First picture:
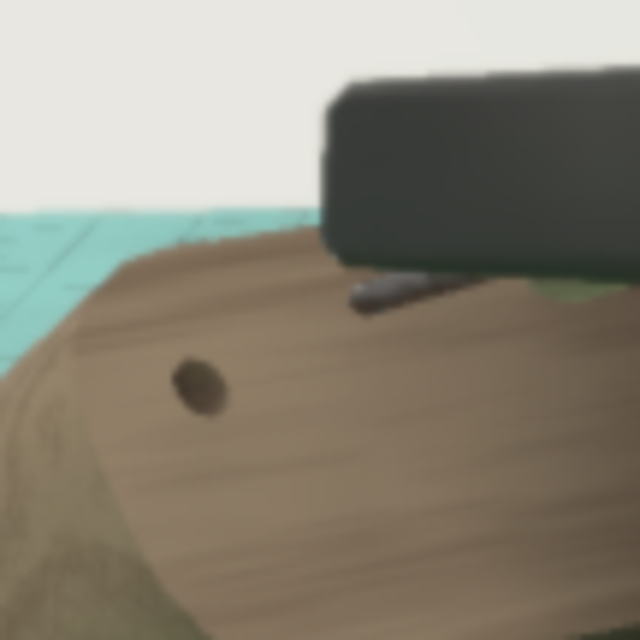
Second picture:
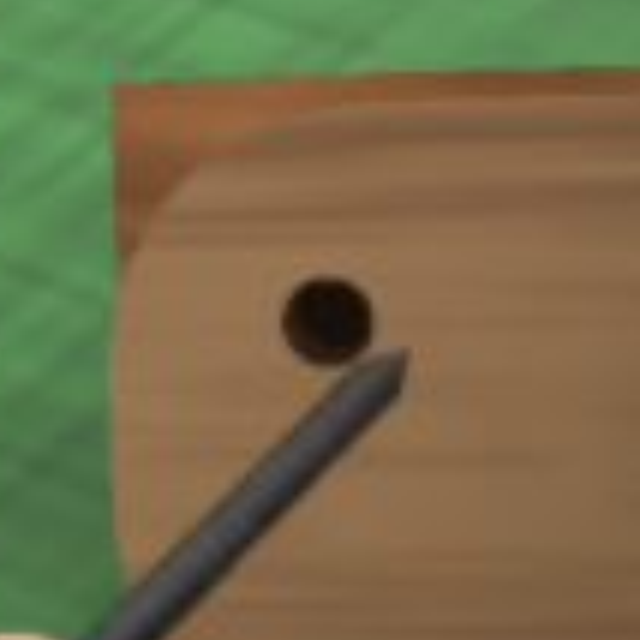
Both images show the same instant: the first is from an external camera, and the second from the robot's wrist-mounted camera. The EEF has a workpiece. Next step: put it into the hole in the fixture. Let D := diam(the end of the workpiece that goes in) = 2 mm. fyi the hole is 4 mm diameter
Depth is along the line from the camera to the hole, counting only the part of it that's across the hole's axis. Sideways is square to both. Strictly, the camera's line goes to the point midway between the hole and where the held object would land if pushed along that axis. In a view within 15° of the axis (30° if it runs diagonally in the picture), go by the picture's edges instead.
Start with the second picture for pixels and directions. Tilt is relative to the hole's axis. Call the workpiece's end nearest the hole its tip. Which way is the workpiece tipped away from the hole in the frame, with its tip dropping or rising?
rising
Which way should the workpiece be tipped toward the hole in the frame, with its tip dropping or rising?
dropping
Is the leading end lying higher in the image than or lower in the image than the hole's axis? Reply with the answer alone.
lower
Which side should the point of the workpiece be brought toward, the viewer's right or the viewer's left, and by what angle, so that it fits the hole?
The viewer's left, 21°
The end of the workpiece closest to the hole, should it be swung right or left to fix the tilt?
It should be swung left.
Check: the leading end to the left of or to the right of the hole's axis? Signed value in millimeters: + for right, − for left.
+3.3
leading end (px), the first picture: (349,304)
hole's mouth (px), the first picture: (201,387)
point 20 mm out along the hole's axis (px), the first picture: (388,221)
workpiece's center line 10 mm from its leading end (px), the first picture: (409,286)
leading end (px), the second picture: (405,352)
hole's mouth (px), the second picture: (328,322)
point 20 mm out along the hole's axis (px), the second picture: (316,342)
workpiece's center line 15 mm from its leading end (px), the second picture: (259,500)
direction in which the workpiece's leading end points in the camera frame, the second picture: [0.55, -0.26, 0.79]
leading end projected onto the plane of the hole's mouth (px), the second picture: (406,340)
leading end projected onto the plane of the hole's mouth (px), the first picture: (247,393)
